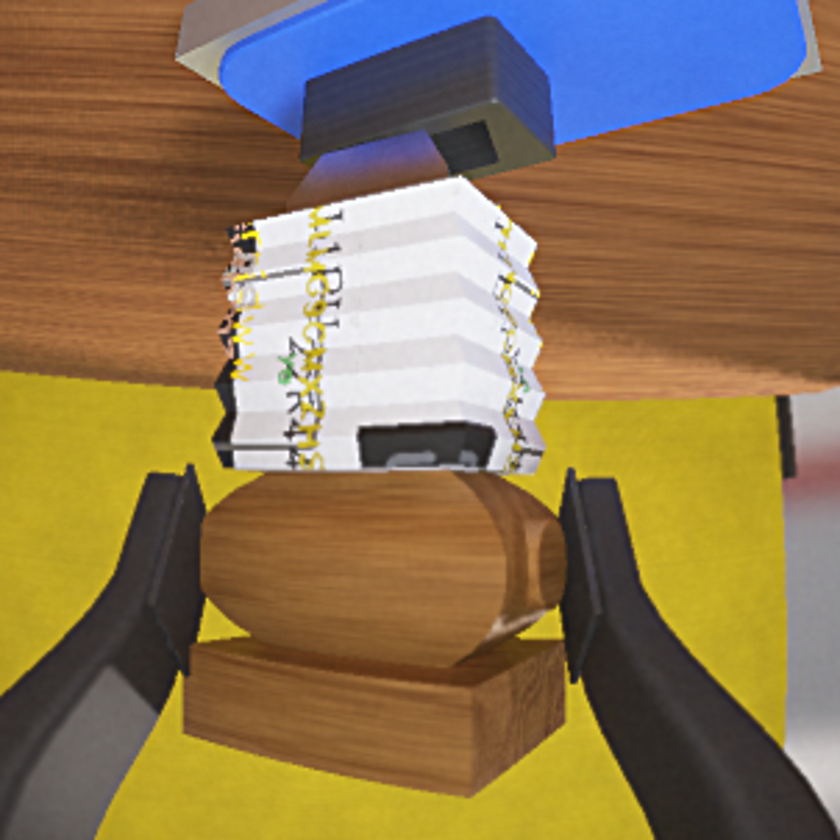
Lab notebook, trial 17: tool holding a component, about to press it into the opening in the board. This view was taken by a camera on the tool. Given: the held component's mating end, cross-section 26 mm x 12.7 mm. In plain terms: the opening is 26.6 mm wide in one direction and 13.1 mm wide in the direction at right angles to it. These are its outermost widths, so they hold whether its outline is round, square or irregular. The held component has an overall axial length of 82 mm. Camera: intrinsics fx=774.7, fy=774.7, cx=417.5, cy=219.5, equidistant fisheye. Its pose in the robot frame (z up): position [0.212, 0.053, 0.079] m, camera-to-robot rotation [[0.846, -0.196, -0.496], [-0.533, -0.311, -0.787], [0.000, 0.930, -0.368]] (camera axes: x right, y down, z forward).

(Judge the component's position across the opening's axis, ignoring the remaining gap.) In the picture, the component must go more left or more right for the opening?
More right

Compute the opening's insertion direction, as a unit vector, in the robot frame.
[0.00, 0.00, -1.00]

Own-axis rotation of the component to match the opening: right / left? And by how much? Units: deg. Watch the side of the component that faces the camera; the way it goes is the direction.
Left, 4.5°

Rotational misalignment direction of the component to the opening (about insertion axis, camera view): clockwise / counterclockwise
clockwise

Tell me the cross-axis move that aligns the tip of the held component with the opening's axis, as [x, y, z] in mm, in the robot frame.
[3.9, -5.3, 0.0]

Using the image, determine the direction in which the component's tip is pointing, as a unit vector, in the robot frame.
[0.00, 0.00, -1.00]

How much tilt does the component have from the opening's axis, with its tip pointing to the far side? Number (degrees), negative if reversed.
0.0

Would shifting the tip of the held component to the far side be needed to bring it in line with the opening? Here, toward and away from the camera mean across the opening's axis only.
Yes

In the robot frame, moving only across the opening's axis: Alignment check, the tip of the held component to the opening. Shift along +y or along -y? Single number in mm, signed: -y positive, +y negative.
5

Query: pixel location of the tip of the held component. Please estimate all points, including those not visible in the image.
(386, 153)

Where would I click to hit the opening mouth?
(427, 159)

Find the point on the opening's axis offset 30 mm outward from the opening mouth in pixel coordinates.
(428, 356)

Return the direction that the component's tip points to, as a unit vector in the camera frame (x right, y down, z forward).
[0.00, -0.93, 0.37]

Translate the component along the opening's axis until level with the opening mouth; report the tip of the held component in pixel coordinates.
(386, 152)

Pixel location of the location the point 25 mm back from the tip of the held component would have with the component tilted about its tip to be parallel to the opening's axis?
(383, 317)

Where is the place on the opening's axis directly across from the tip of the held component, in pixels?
(427, 160)
